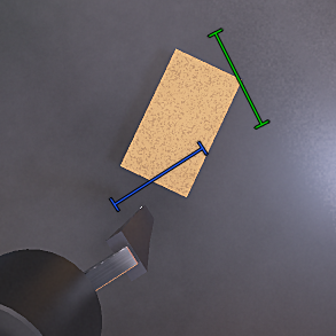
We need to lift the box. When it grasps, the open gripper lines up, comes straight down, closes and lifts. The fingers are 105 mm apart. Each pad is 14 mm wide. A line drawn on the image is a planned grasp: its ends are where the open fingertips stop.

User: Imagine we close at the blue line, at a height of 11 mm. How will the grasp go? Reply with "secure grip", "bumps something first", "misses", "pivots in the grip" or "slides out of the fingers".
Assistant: bumps something first
